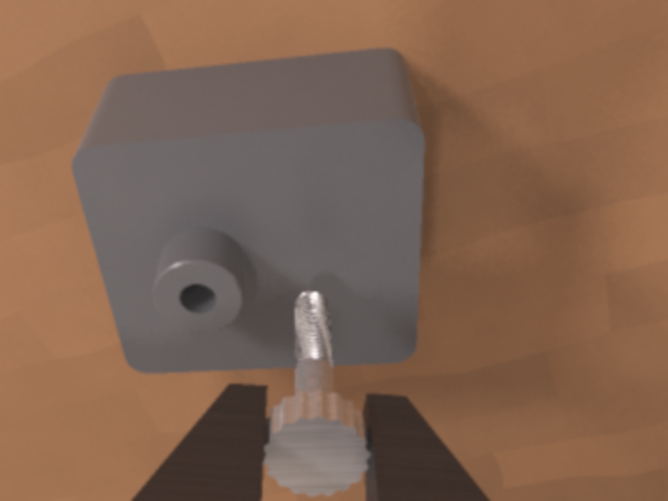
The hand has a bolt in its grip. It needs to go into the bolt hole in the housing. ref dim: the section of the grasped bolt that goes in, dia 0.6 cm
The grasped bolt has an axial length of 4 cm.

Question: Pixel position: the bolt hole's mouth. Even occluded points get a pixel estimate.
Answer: (197, 298)
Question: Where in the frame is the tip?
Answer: (312, 304)
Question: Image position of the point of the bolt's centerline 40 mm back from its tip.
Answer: (315, 457)
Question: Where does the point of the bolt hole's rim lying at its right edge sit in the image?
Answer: (216, 300)
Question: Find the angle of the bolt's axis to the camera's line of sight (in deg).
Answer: 31°
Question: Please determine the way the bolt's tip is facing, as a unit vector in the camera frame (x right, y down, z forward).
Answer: [0.09, -0.57, 0.82]
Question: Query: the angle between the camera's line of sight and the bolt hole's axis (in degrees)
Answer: 38°
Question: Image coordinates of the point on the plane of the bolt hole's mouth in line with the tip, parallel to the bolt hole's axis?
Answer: (312, 299)
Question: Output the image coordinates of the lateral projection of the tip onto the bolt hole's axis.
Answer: (197, 303)
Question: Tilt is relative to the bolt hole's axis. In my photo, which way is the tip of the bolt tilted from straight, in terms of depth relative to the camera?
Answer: Away from the camera
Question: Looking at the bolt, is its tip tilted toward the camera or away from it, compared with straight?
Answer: away
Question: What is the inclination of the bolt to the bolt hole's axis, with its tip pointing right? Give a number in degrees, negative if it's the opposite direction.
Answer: 0
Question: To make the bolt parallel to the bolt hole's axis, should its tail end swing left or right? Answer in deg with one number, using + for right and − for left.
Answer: 0
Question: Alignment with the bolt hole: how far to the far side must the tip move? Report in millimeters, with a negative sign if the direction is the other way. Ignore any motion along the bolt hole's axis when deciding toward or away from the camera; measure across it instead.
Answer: 1.7
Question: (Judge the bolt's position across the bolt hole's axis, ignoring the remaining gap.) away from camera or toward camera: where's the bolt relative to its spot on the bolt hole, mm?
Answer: toward camera, 1.7 mm
